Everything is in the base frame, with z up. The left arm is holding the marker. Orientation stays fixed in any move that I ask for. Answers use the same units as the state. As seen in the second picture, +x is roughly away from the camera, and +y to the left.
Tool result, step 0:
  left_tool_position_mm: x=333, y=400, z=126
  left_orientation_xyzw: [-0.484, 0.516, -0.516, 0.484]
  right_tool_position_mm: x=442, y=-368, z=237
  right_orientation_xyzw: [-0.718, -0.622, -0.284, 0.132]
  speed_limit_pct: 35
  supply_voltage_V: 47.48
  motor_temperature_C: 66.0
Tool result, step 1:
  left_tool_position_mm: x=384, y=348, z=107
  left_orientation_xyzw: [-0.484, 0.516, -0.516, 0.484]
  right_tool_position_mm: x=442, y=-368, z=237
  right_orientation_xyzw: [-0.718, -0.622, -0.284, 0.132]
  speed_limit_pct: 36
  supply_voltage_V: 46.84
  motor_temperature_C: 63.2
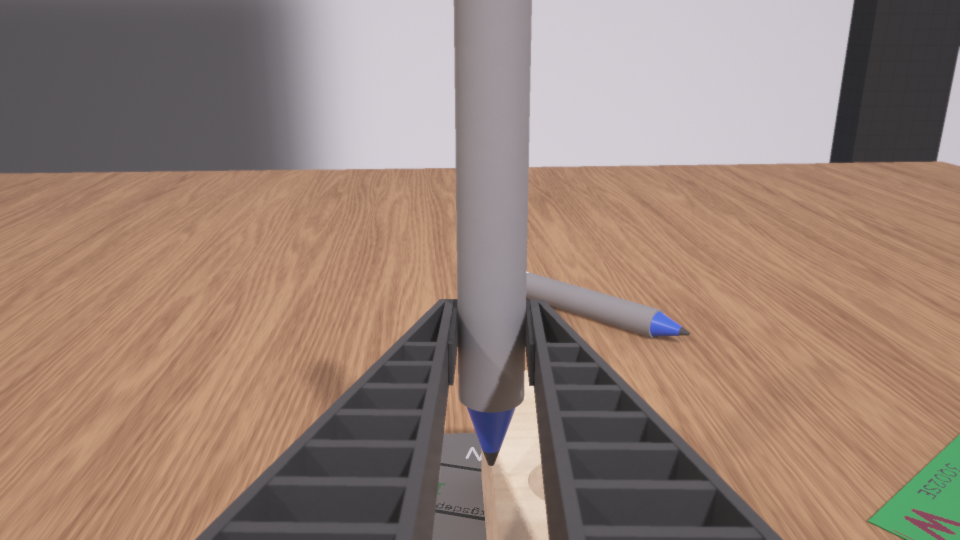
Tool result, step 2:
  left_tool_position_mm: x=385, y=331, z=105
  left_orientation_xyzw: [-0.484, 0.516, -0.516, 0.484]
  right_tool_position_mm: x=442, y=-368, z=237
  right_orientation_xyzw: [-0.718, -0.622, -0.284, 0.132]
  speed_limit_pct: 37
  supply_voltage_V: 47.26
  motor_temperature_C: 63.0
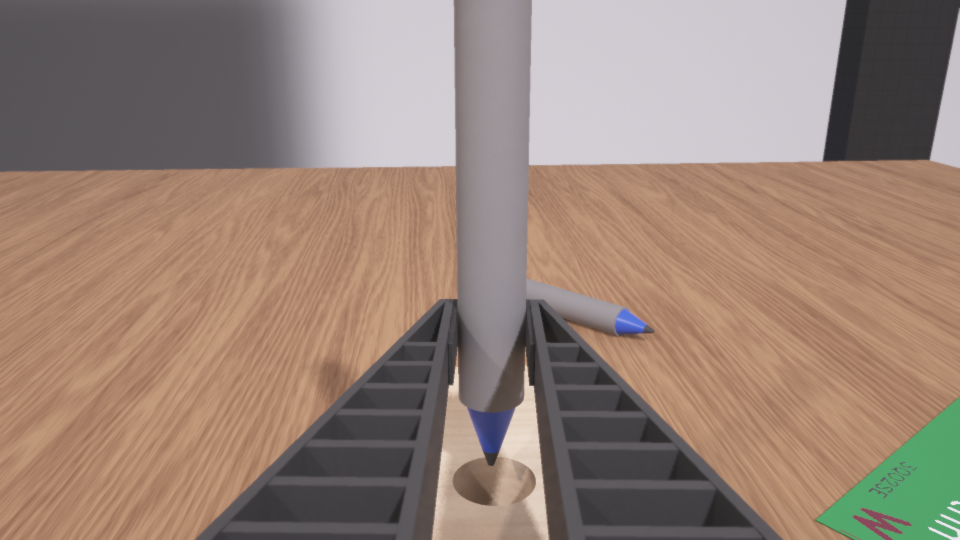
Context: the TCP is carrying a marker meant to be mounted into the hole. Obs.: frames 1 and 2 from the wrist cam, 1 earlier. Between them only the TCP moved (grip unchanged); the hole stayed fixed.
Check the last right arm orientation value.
[-0.718, -0.622, -0.284, 0.132]
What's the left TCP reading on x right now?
385
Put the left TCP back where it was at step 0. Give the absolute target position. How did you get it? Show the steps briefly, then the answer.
Now at x=385, y=331, z=105
Move by x=-52, y=69, z=21
x: 385 - 52 = 333
y: 331 + 69 = 400
z: 105 + 21 = 126
Final answer: x=333, y=400, z=126
